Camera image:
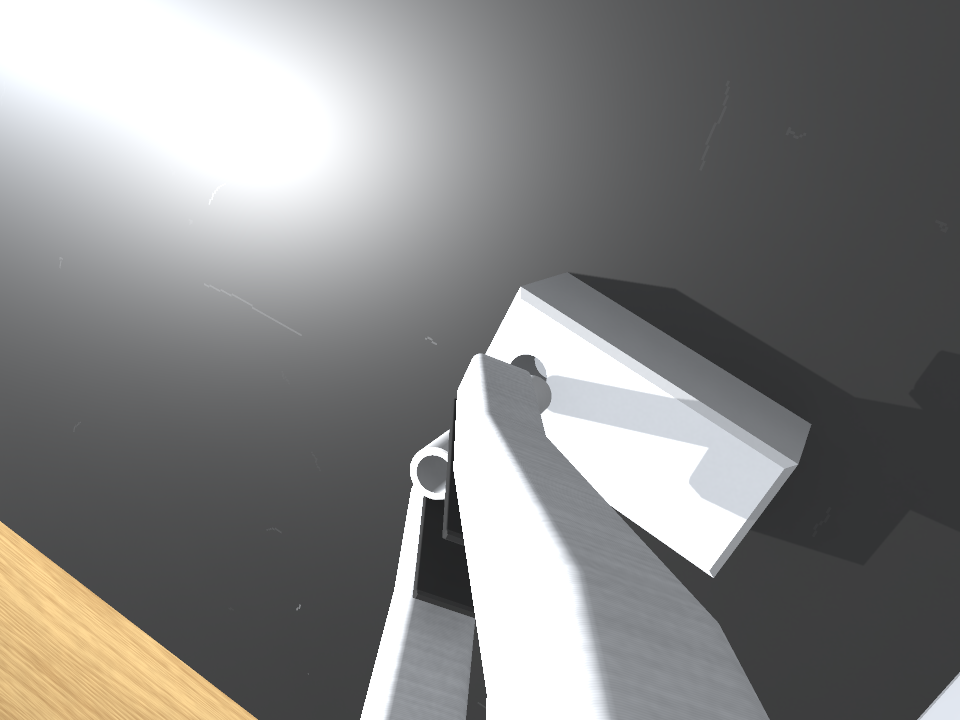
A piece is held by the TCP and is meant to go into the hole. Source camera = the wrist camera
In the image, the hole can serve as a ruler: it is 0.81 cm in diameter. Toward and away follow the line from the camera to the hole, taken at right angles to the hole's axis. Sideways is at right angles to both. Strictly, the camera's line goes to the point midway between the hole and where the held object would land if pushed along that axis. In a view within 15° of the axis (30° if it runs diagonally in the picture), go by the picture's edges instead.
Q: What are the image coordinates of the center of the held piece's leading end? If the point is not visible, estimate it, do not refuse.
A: (532, 394)

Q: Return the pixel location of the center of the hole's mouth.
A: (527, 374)

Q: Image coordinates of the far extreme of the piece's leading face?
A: (516, 404)

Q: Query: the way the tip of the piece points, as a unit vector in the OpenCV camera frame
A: [0.34, -0.19, 0.92]

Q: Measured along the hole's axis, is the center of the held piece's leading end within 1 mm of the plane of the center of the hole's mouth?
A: No

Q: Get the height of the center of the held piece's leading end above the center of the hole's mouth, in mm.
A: 3.8 mm

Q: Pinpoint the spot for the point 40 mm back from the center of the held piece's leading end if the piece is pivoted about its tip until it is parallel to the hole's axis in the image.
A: (429, 457)

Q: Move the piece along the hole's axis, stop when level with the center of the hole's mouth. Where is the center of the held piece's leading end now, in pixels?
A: (539, 390)

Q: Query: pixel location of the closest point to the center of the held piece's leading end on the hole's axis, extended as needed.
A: (519, 379)

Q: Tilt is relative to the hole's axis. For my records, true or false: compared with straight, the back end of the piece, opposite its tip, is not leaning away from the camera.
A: True

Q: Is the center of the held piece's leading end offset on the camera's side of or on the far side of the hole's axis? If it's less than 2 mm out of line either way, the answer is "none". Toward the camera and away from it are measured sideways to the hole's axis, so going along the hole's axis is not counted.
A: none
